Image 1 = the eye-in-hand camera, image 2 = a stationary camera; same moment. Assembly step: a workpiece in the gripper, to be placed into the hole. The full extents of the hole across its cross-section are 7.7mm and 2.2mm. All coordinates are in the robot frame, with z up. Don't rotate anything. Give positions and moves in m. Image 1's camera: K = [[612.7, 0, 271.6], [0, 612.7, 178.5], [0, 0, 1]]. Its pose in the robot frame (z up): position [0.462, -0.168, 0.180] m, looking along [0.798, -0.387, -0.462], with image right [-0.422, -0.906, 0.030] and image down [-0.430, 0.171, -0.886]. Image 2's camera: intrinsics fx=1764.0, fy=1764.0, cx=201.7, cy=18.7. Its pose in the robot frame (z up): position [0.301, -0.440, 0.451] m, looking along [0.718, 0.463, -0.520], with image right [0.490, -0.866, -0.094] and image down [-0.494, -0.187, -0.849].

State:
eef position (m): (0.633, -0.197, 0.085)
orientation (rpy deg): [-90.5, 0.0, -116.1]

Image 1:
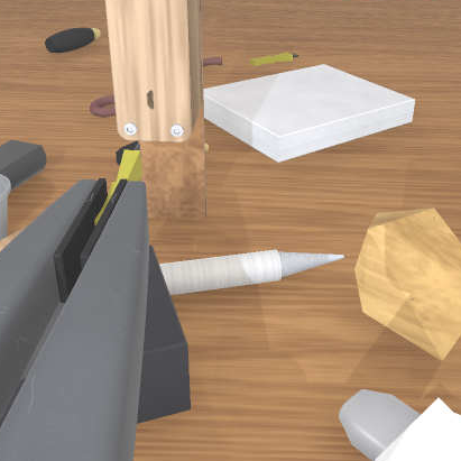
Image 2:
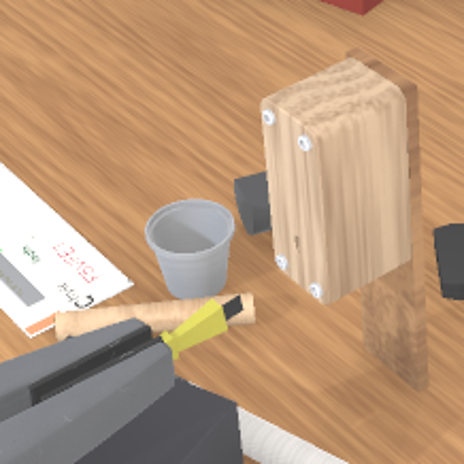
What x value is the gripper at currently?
0.633 m
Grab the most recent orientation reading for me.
[-90.5, 0.0, -116.1]
